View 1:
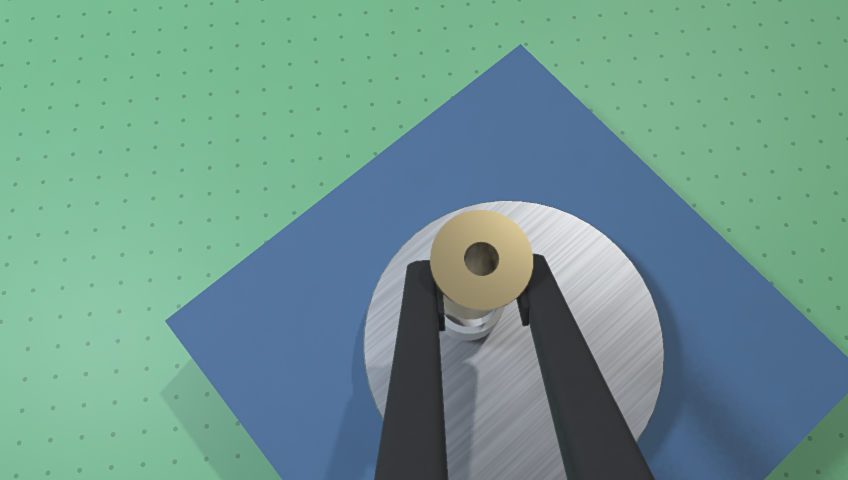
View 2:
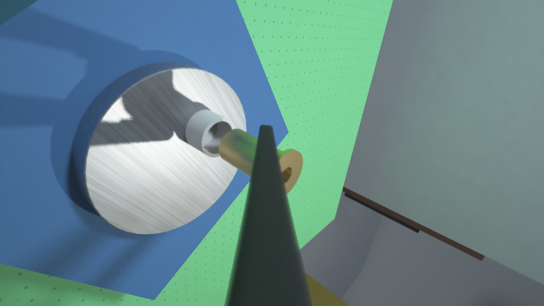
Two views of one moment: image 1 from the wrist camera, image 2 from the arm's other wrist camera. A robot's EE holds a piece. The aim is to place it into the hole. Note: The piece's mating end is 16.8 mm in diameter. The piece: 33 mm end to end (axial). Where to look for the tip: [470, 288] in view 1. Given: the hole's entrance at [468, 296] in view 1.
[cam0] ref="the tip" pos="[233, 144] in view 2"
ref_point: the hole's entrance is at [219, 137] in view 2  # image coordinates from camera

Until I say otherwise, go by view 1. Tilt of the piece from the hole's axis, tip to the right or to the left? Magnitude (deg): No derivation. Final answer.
1 degree left

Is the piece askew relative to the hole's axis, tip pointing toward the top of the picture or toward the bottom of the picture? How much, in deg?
1 degree up

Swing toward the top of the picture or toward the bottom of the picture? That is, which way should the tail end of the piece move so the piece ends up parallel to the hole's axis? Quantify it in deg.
1 degree up
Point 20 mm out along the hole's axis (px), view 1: [472, 280]
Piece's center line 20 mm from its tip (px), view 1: [476, 272]
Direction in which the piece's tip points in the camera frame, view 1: [-0.01, 0.27, 0.96]
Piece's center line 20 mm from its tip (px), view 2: [262, 162]
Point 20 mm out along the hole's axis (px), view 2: [247, 152]
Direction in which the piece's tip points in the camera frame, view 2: [-0.73, -0.40, 0.56]
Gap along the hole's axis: 10.1 mm
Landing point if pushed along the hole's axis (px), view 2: [219, 137]
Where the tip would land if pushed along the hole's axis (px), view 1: [468, 296]
